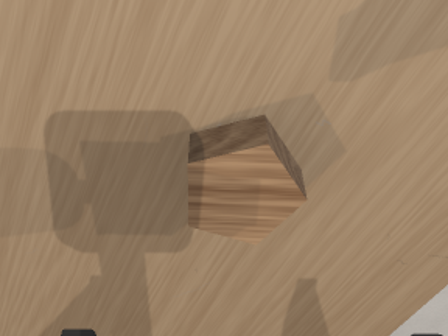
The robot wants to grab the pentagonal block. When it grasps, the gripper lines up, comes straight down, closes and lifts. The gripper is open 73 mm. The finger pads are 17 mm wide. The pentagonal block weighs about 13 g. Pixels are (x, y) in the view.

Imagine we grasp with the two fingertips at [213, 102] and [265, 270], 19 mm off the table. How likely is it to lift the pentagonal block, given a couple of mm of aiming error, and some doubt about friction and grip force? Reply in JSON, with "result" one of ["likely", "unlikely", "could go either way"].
{"result": "could go either way"}
